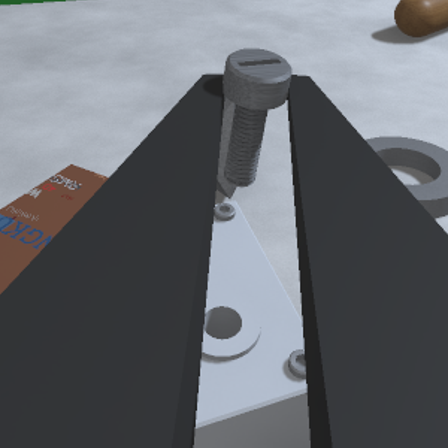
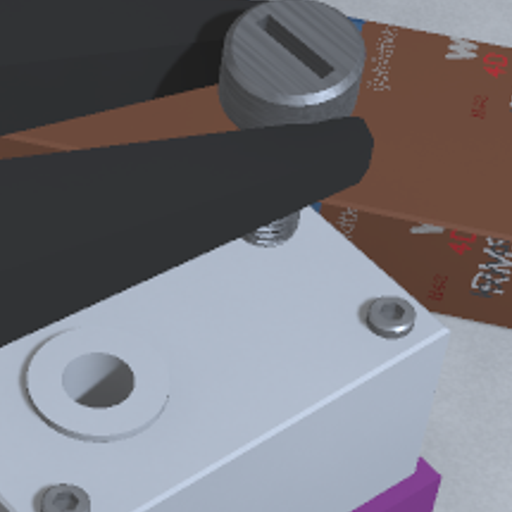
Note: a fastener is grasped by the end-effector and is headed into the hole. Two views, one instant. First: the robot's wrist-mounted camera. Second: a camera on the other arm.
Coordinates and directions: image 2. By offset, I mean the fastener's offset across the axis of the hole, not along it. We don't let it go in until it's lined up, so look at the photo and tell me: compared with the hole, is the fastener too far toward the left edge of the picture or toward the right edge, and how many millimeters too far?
Toward the right edge, 17.8 mm
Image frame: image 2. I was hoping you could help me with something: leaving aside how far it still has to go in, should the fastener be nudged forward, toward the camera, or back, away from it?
forward
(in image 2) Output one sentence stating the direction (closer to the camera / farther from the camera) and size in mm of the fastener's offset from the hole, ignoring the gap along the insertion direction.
The fastener is 4.5 mm farther from the camera.
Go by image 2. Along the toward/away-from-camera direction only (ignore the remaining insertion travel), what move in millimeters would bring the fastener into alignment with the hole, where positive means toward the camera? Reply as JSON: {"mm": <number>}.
{"mm": 4.5}
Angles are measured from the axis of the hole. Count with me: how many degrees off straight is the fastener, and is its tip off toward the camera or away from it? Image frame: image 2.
7 degrees, away from the camera.
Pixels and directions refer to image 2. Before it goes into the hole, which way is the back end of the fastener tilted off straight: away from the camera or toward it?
The back end is tilted 7° toward the camera.
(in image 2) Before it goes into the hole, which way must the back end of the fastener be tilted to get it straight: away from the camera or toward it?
The back end must be tilted 7° away from the camera.
